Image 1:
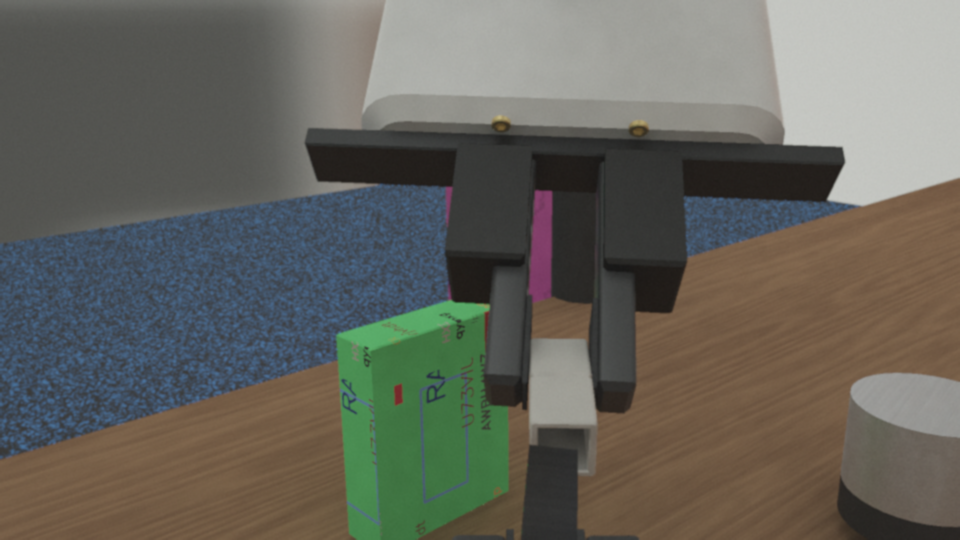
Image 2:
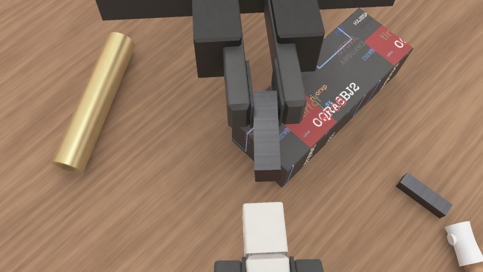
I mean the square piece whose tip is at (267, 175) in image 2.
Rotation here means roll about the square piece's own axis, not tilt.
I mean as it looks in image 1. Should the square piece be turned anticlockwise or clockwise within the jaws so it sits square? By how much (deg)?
anticlockwise, 4°
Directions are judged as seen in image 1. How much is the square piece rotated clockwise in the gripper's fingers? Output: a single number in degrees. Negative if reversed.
4
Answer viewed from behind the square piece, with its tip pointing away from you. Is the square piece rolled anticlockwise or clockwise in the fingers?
clockwise
